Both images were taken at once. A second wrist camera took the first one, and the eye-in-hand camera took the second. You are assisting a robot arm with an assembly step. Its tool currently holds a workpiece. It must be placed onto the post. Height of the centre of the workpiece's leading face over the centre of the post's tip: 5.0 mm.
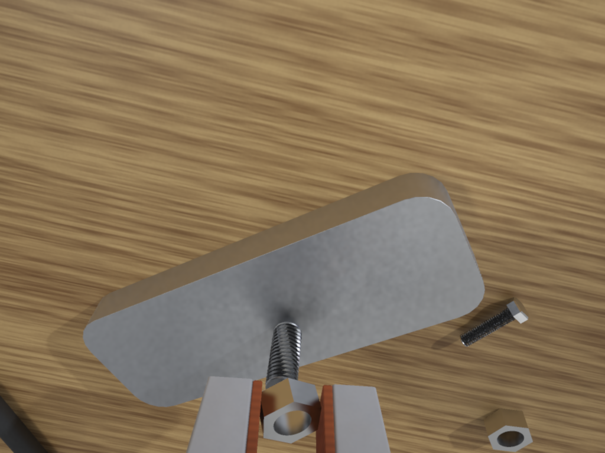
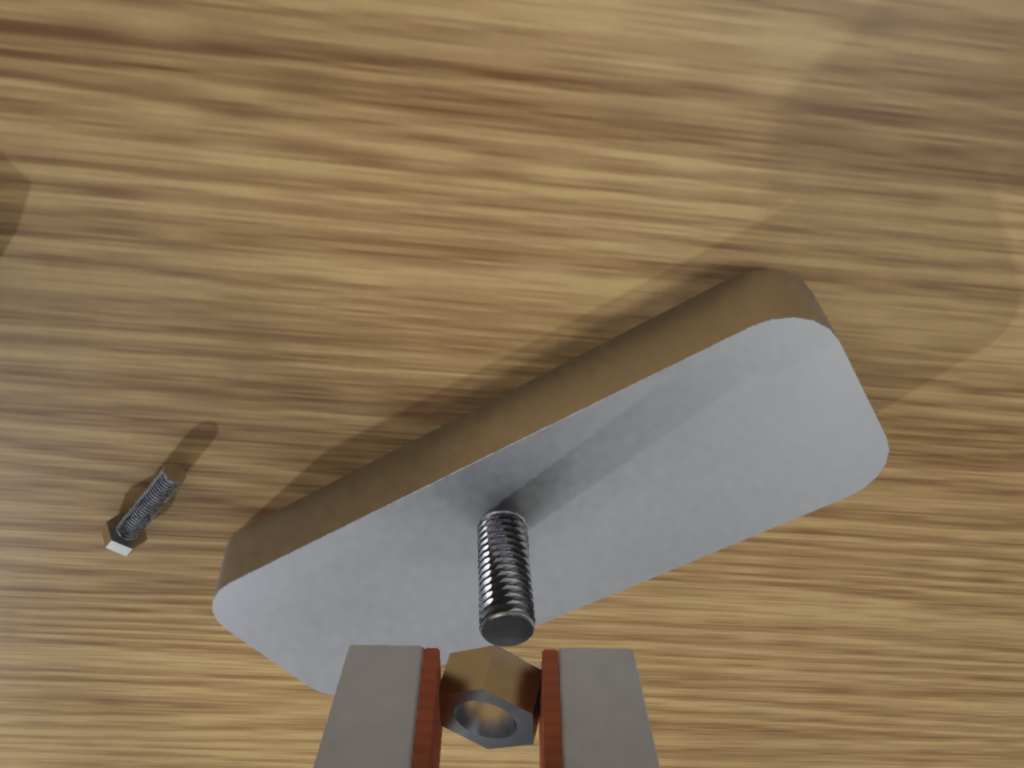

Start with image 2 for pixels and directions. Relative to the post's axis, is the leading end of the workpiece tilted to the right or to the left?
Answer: right
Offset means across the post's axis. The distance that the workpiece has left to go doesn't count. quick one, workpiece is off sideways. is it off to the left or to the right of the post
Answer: to the left
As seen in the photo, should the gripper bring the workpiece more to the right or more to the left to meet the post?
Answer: It should bring it more to the right.
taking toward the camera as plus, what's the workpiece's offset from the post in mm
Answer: -2.9 mm
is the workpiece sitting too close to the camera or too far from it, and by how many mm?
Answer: too far from the camera, 2.9 mm
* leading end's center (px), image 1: (286, 398)
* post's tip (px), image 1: (280, 388)
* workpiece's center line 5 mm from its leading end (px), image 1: (290, 416)
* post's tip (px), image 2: (507, 631)
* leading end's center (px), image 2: (497, 675)
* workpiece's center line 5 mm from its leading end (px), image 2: (488, 707)
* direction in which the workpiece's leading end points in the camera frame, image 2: [0.23, -0.62, 0.75]
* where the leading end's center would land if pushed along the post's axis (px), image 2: (496, 644)
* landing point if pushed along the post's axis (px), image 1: (288, 381)
